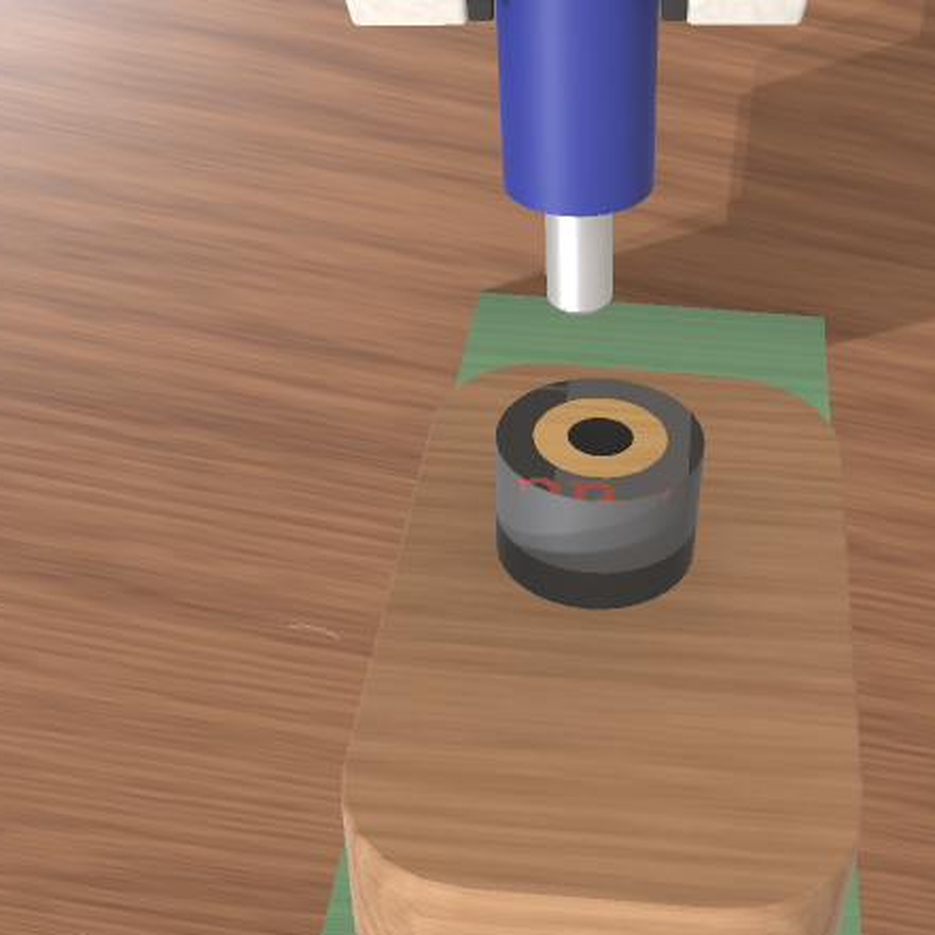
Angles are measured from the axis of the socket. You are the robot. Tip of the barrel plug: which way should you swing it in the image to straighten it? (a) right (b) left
b

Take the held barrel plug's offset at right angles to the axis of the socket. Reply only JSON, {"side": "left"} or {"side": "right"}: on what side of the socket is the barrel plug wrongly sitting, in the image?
{"side": "left"}

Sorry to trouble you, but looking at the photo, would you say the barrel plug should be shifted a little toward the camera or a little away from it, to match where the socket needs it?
toward

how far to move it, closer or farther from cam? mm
closer, 4.5 mm

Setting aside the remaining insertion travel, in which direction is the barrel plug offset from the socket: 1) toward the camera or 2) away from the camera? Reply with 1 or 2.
2
